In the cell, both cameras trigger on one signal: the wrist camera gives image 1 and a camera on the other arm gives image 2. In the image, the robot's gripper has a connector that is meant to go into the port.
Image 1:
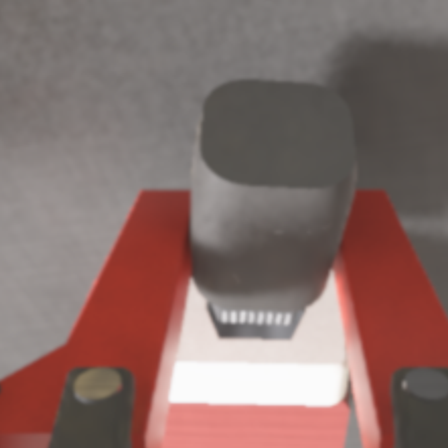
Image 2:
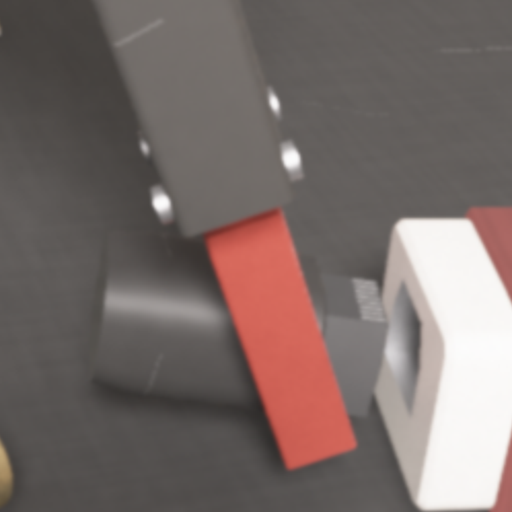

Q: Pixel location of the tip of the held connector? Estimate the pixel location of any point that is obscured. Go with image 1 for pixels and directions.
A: [255, 284]
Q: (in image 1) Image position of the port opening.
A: [256, 302]
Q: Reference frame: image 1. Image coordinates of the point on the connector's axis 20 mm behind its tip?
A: [264, 221]
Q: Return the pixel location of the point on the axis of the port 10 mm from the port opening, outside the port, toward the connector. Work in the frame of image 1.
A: [255, 268]
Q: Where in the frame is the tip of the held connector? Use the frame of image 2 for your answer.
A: [371, 344]
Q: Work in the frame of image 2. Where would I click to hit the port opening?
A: [404, 343]
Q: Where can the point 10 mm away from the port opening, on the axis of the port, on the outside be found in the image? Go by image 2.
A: [340, 344]
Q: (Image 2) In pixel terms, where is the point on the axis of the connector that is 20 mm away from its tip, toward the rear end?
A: [241, 326]
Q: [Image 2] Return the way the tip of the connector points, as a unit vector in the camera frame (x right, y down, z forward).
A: [0.97, 0.11, 0.21]
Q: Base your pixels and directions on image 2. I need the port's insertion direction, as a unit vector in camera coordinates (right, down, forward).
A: [0.98, -0.03, 0.20]
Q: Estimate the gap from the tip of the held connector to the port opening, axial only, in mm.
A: 5 mm
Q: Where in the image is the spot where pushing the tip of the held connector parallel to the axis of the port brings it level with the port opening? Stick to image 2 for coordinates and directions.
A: [405, 344]
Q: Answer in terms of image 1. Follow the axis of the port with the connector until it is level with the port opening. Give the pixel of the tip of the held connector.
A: [255, 301]
